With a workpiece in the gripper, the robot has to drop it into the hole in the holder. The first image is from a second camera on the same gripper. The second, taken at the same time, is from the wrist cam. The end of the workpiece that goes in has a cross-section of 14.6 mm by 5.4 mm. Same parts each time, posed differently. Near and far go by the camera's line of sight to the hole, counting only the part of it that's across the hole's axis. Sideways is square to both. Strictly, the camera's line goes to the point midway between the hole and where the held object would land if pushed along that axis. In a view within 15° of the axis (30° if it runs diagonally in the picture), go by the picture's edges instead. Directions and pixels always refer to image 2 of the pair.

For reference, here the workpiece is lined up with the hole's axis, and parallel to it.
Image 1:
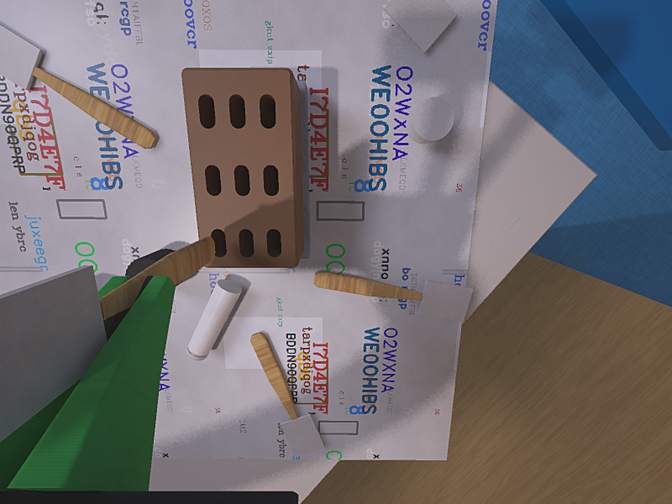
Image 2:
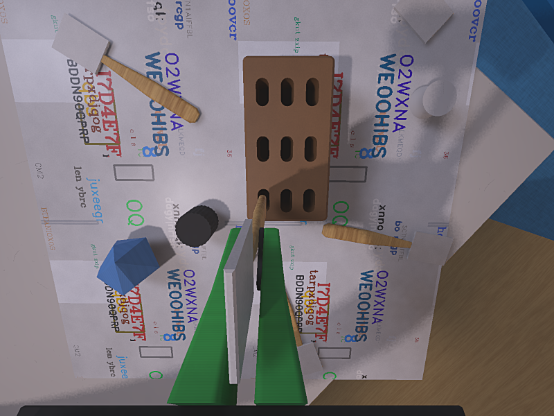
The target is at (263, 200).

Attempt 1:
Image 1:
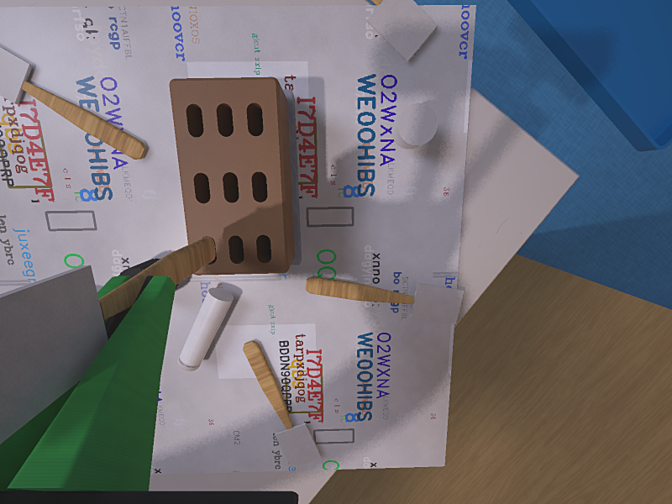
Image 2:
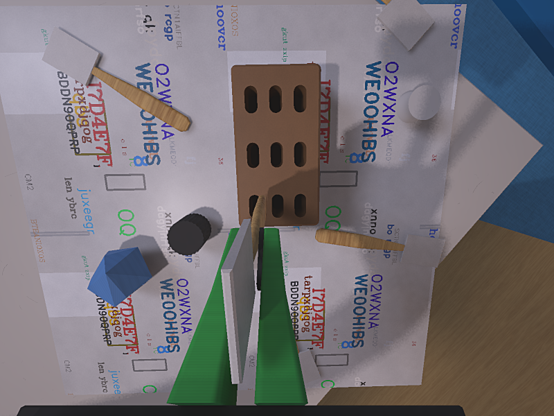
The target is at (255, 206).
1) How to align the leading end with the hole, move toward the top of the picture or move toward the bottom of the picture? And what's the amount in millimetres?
Down, 4 mm
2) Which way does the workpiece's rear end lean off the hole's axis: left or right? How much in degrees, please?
Left, 1°
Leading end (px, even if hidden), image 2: (262, 203)

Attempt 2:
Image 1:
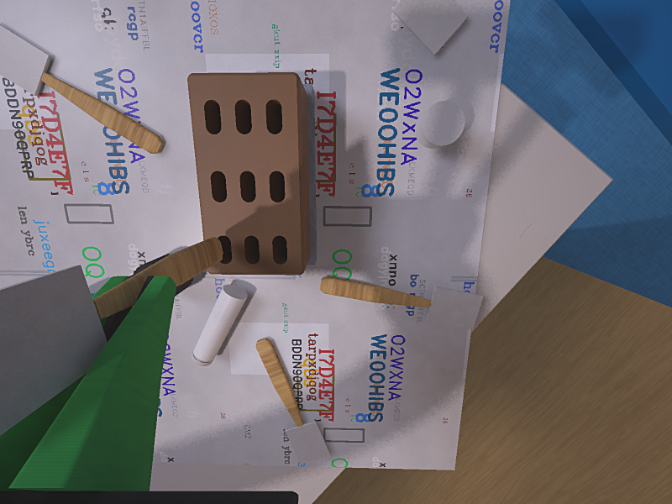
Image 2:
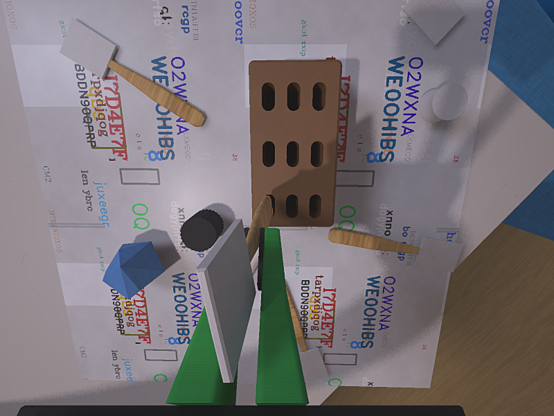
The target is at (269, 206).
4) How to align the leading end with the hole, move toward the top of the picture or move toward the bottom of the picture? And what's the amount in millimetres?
Down, 3 mm
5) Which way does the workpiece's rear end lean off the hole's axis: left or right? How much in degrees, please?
Left, 2°
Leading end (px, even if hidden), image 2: (268, 204)

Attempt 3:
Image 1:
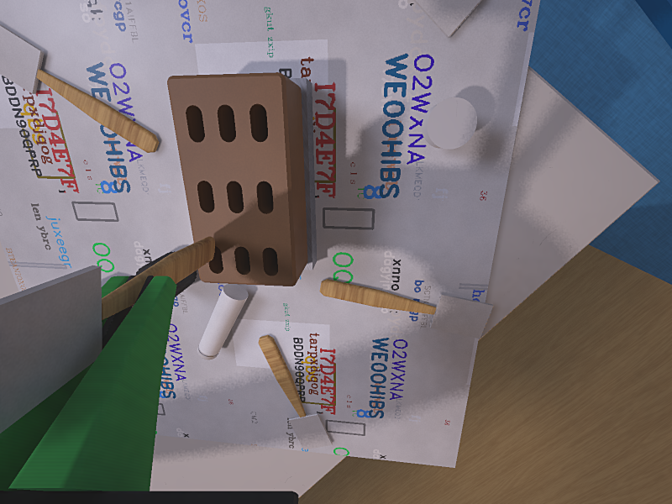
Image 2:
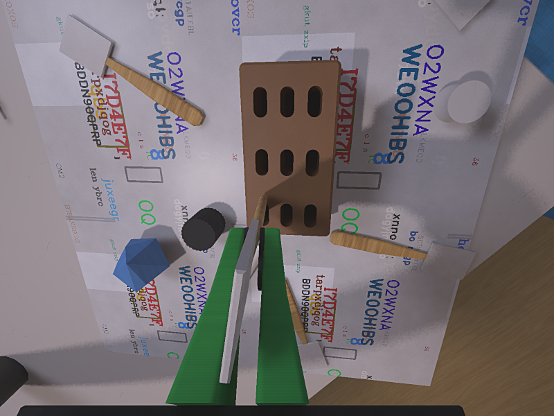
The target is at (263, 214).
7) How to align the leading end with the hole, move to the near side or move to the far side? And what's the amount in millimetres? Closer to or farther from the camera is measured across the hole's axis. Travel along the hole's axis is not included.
Far side, 8 mm
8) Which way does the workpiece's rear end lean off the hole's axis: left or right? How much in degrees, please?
Right, 3°
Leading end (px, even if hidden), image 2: (262, 203)

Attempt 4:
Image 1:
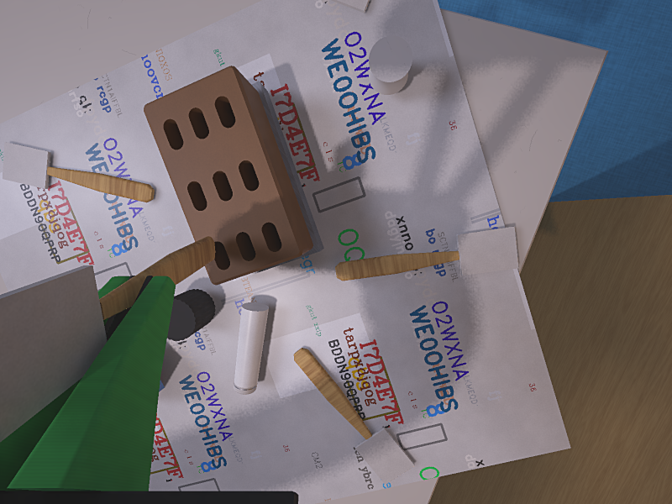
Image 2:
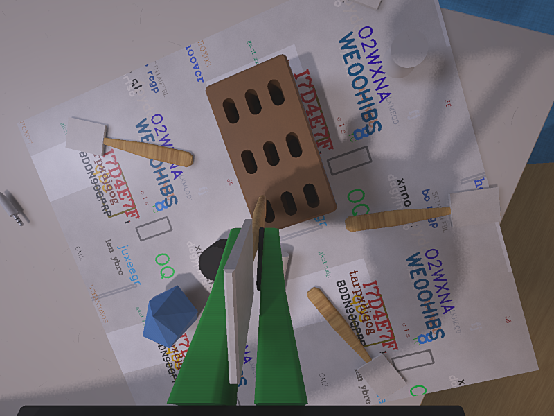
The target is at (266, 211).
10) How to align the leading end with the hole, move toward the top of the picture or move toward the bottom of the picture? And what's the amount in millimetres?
Down, 6 mm
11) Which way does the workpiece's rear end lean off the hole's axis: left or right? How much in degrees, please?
Right, 6°
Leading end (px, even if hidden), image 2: (262, 203)
